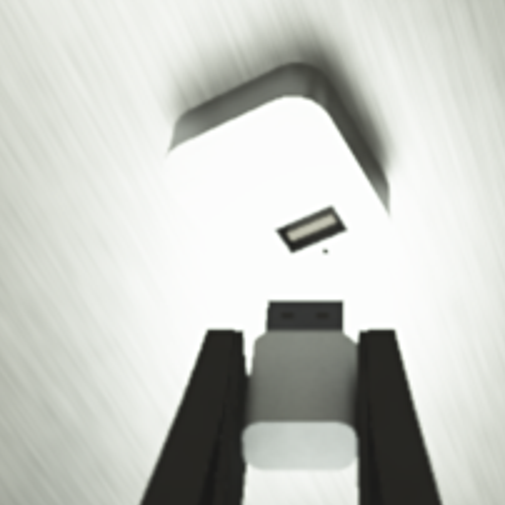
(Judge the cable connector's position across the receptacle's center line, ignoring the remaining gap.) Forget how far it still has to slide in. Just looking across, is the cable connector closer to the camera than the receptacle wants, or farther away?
closer

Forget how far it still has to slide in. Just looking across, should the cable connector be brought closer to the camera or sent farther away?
farther away

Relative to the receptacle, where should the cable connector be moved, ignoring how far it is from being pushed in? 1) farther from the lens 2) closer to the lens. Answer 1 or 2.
1

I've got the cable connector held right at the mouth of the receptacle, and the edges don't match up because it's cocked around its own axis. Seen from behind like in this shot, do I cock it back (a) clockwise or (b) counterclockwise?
b

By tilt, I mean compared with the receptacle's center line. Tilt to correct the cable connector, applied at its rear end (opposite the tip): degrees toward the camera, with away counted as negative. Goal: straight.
-4°

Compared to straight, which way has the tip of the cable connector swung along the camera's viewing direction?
Away from the camera

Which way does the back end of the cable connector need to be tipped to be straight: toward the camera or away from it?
The back end needs to be tipped away from the camera.
